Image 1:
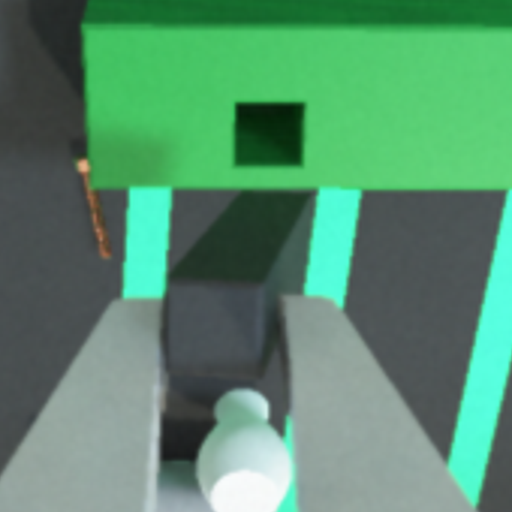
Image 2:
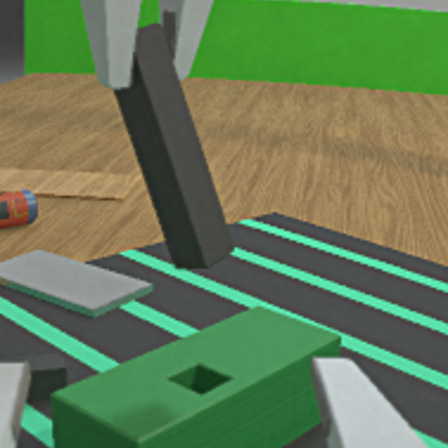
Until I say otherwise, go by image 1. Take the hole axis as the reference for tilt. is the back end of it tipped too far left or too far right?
left
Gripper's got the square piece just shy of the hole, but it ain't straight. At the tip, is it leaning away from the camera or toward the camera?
Away
